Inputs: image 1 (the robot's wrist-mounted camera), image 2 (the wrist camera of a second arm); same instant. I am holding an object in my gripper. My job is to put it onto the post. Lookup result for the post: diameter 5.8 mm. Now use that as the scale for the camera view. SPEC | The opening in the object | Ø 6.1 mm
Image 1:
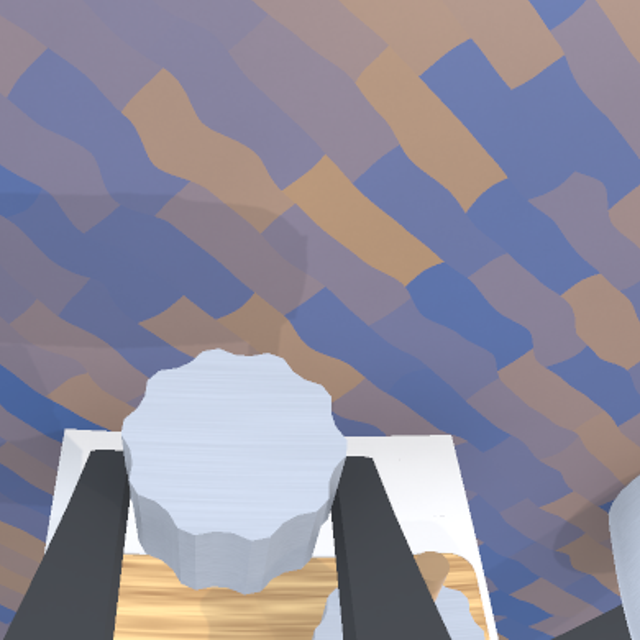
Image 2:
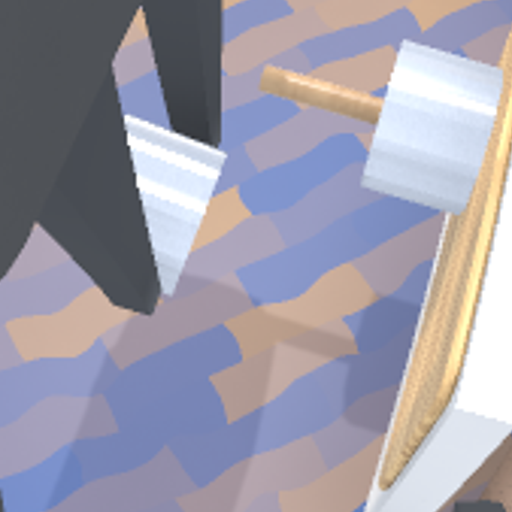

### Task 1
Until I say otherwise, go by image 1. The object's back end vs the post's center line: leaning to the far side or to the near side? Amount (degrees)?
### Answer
Near side, 10°

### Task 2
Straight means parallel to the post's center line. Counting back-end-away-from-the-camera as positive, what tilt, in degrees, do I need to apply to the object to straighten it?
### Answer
10 degrees

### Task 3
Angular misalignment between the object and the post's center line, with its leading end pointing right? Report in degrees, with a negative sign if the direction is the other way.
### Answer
-2

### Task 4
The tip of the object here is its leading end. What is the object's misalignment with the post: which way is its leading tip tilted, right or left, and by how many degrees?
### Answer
Left, 2 degrees

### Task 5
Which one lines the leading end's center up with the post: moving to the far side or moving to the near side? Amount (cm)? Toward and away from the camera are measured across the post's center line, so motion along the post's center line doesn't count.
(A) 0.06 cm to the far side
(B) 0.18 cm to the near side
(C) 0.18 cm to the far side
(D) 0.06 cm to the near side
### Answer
B
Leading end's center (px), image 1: (229,504)
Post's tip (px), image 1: (432,565)
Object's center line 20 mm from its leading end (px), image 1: (233,444)
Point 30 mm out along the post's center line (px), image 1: (477,450)
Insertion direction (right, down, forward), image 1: [-0.04, 0.84, 0.53]
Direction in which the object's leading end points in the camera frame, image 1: [-0.03, 0.74, 0.67]
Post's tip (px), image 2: (263,77)
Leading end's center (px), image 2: (199,225)
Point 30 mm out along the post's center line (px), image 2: (131,40)
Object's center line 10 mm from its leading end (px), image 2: (153,207)
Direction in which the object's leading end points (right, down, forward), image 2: [0.93, 0.36, 0.01]
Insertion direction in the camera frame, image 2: [0.95, 0.29, -0.14]
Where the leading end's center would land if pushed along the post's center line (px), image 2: (212,229)
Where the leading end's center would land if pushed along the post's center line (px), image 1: (229,513)

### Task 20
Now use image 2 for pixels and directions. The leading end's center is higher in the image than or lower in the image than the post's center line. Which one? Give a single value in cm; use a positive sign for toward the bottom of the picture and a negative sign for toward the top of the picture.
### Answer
+3.31
